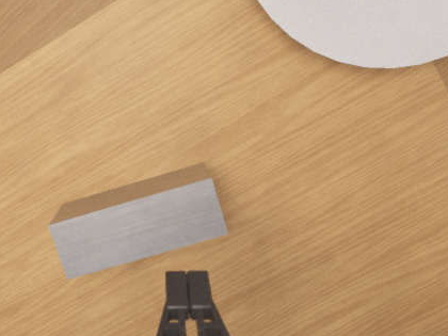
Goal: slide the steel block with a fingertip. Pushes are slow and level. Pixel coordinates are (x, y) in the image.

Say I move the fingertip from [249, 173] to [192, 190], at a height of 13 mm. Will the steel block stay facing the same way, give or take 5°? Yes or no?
Yes
